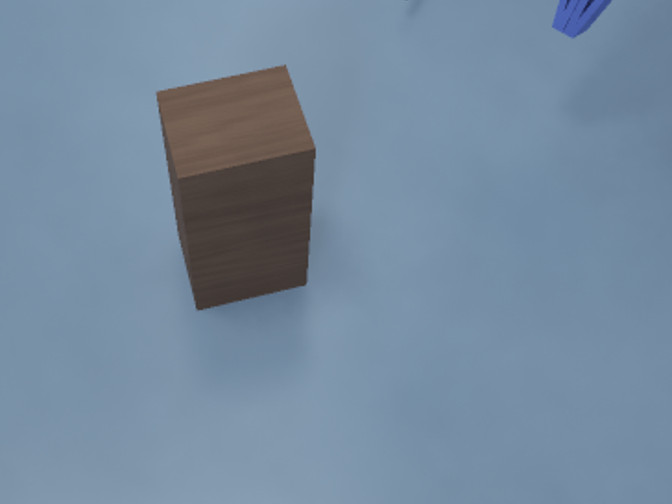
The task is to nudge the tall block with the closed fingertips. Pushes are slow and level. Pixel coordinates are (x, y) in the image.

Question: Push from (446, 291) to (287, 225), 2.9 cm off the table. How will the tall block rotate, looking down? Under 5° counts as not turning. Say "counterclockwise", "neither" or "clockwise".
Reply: neither
